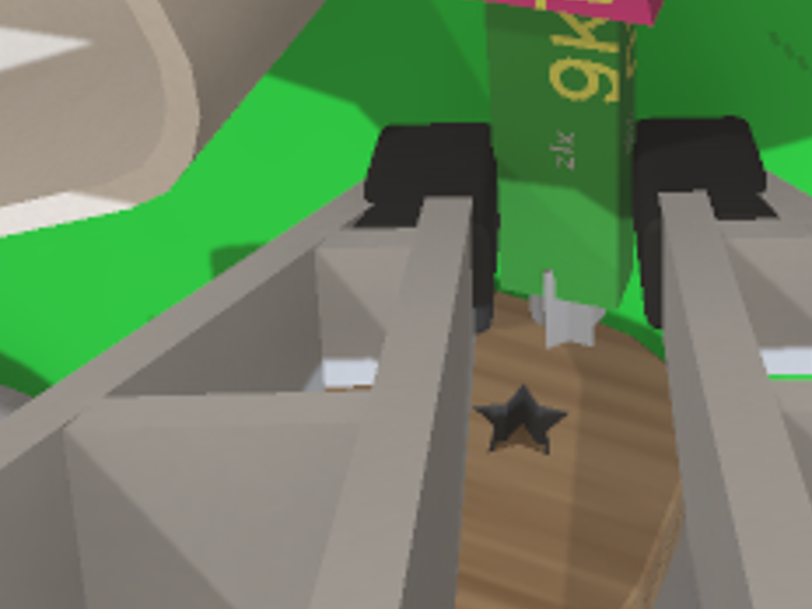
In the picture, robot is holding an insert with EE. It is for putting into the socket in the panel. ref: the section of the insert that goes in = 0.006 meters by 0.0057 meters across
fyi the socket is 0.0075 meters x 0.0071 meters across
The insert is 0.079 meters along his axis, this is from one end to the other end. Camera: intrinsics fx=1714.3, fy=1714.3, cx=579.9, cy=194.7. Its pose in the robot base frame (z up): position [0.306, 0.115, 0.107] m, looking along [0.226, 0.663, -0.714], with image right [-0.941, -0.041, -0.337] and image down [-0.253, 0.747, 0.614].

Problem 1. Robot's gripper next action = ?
Tilt the insert's tail end 4° to the right, pivoting on its tip. Twist it 4° clockwise, as seen from its tail end. Shift the insert 3 mm to the left and 4 mm toward the viewer. Then push it straight in.

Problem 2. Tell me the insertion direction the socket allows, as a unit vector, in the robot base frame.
[0.01, 1.00, 0.00]

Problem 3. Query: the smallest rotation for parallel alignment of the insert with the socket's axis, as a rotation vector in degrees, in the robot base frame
[0, 0, -4]

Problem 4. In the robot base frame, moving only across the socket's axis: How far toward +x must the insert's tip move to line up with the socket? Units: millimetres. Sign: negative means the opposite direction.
2

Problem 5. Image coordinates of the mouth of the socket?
[521, 421]

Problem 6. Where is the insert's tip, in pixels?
[568, 326]

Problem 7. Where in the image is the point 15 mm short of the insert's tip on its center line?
[565, 183]

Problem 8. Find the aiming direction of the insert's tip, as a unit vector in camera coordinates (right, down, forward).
[0.01, 0.76, 0.65]

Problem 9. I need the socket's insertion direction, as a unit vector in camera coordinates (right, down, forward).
[-0.05, 0.74, 0.67]
